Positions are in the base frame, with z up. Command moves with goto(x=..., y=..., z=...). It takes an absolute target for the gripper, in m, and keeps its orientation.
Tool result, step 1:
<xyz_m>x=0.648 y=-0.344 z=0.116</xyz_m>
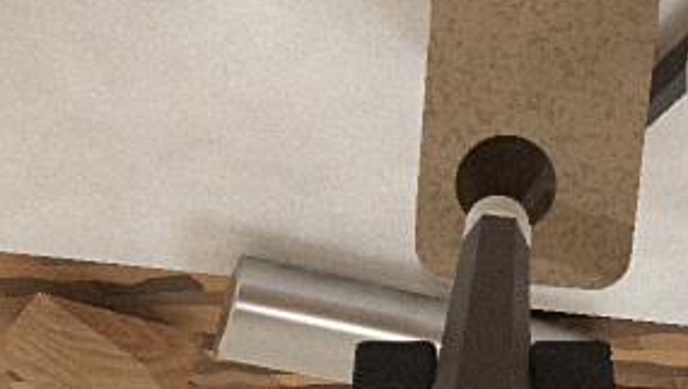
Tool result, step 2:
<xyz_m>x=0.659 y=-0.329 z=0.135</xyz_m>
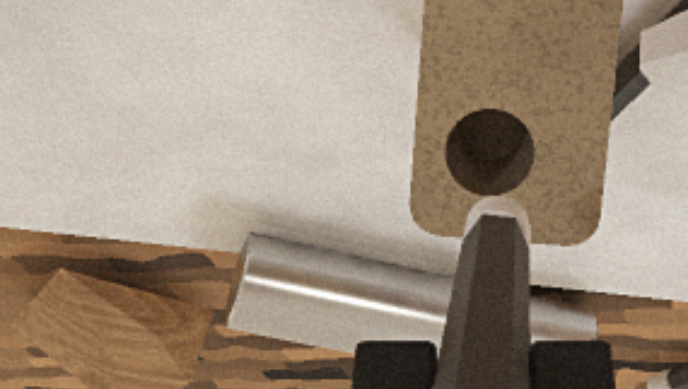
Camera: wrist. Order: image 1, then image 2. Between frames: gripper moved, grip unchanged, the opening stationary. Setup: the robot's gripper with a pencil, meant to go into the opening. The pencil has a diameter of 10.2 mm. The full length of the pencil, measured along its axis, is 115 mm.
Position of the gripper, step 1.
x=0.648 y=-0.344 z=0.116
